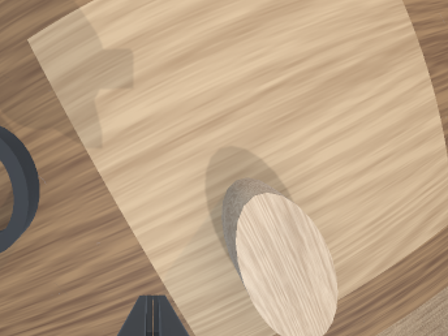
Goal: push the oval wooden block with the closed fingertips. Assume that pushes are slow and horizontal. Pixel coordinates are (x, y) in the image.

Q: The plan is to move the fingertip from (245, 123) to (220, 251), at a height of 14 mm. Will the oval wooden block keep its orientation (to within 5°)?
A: No
